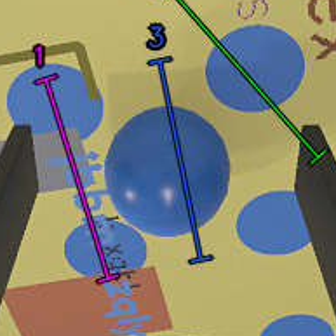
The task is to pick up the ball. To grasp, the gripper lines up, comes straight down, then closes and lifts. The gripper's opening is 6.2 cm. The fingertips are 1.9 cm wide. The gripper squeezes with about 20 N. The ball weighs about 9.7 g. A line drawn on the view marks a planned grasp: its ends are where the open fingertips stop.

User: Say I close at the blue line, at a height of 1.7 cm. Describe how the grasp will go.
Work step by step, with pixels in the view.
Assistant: Open fingertips: [159, 61] and [200, 259]
Way in: clear.
The fingers overlap it by 1.5 cm from their tips.
Width at the pads: 3.0 cm
Once gripped, the pads press on it about 10° from head-on.
Weight: about 9.7 g
Center of mass: [167, 169], 0.4 cm horizontally from the middle of where it's gripped
The pads can hold that.
Answer: It's held firmly, and lifts cleanly.
